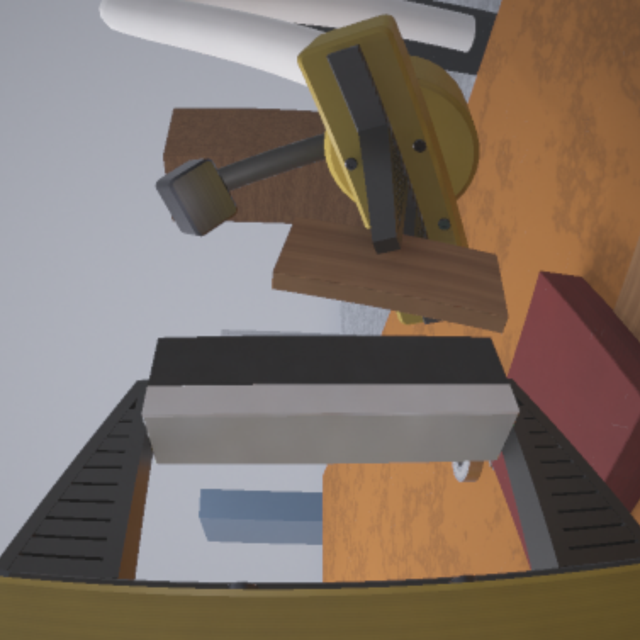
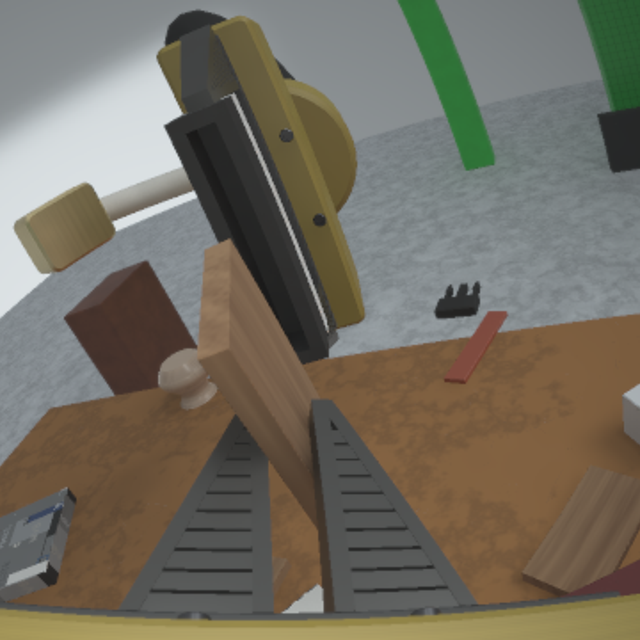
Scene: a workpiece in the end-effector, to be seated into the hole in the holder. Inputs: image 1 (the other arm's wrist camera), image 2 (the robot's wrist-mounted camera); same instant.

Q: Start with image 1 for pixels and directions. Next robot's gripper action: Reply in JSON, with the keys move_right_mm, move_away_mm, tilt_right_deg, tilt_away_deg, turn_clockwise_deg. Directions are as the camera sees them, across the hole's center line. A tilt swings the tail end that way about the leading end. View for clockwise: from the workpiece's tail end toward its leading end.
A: {"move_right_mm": -18.8, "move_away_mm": -6.4, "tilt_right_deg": -12, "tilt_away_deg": -5, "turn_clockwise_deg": 3}
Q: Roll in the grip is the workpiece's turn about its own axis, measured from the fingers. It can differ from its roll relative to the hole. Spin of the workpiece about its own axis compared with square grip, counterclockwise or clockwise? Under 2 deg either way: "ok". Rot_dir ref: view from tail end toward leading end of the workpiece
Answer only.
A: Counterclockwise
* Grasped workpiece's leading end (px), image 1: [390, 301]
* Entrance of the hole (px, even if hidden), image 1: [326, 361]
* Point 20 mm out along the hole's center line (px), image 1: [321, 309]
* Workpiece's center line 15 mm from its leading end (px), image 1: [392, 273]
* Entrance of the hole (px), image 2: [253, 246]
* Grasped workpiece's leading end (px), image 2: [282, 352]
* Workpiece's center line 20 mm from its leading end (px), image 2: [287, 412]
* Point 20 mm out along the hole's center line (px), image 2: [246, 273]
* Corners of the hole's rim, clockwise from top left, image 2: [185, 133], [215, 121], [310, 349], [284, 356]
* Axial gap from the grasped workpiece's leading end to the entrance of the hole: 27 mm
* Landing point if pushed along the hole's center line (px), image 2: [286, 306]
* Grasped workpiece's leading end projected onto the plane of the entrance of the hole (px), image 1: [406, 368]
